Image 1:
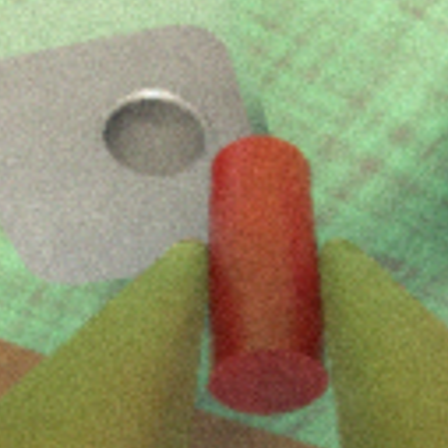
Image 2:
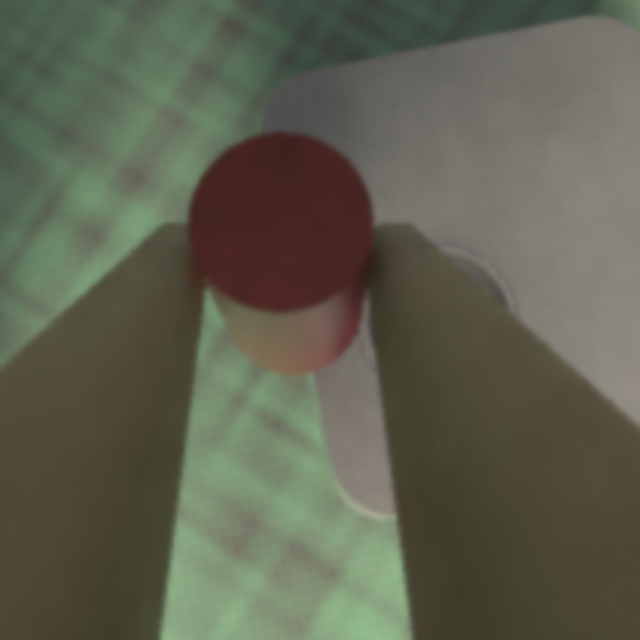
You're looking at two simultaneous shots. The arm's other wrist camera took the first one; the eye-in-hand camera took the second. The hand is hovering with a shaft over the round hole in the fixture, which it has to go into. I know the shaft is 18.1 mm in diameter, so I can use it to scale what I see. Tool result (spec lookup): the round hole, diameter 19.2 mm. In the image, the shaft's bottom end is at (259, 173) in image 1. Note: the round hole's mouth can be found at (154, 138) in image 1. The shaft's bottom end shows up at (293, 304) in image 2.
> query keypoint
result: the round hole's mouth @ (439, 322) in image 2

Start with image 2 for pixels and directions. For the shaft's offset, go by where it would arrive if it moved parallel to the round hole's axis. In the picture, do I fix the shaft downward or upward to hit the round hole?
Fix it downward in the picture.
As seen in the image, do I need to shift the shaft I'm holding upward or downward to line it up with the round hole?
downward
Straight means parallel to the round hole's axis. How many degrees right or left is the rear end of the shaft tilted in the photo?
1.8° left.
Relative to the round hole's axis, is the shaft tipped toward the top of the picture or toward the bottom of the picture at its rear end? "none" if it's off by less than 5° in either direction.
none
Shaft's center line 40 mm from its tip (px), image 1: (267, 358)
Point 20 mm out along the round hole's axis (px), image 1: (144, 217)
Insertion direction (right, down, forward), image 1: [0.00, -0.71, 0.71]
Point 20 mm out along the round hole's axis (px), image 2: (457, 295)
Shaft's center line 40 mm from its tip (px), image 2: (282, 231)
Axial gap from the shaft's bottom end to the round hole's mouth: 0.8 cm
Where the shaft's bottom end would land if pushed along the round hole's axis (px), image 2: (292, 314)
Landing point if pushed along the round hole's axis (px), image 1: (260, 142)
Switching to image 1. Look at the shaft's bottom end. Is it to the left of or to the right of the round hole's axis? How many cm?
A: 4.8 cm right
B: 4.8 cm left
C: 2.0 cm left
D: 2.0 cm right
D
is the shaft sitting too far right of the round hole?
yes
